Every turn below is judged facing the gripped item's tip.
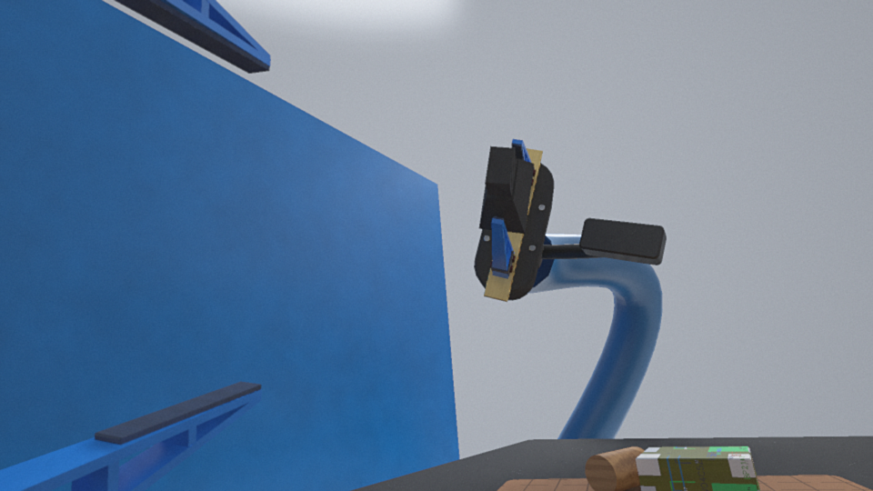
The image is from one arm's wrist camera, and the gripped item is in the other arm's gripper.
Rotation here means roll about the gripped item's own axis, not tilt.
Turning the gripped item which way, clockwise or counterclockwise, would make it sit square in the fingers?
clockwise

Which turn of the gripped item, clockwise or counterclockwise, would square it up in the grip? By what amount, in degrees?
5° clockwise
